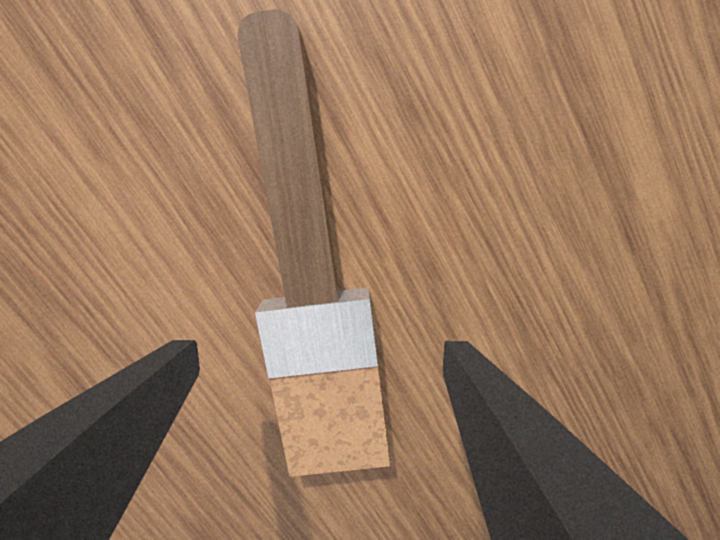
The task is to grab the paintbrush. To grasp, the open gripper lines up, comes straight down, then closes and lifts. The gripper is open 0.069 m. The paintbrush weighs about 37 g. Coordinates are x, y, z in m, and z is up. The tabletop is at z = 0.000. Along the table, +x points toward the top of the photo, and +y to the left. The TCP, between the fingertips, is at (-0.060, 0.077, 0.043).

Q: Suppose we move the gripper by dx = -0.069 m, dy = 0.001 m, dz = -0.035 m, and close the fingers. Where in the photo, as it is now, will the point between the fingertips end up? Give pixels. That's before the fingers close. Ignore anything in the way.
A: (329, 469)

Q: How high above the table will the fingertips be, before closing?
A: 0.008 m

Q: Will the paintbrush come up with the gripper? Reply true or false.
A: true

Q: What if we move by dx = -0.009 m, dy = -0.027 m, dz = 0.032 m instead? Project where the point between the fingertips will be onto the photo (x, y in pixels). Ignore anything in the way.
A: (437, 466)
